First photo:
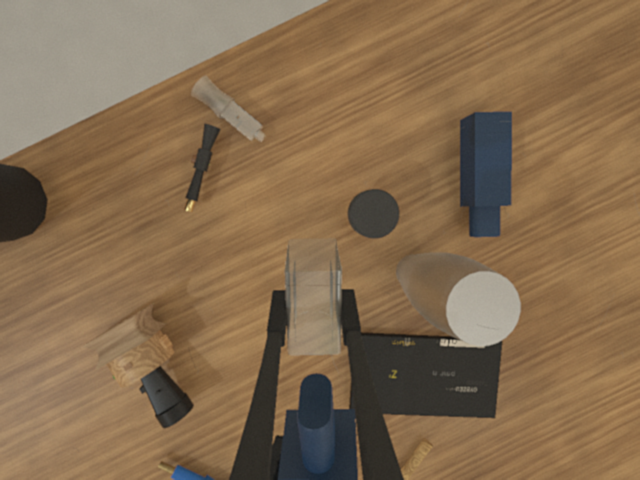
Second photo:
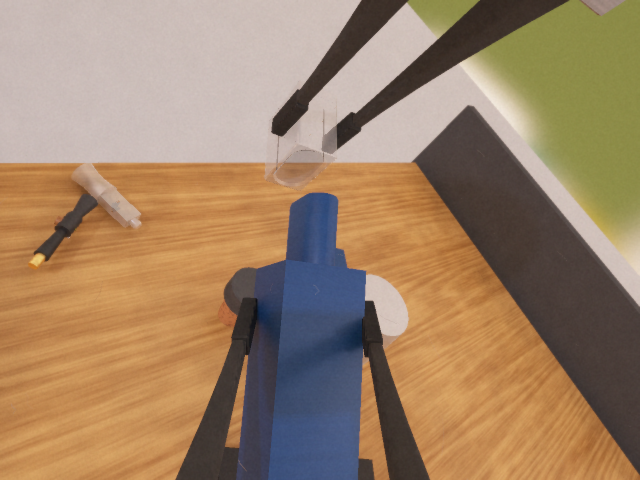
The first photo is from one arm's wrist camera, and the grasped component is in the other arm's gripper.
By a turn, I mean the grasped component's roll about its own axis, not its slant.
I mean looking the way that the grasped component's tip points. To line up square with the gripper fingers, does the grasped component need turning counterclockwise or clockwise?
Counterclockwise

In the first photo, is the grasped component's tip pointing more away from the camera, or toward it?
Toward

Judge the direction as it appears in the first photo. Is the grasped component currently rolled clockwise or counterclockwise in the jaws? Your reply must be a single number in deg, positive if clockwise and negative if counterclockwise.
-25
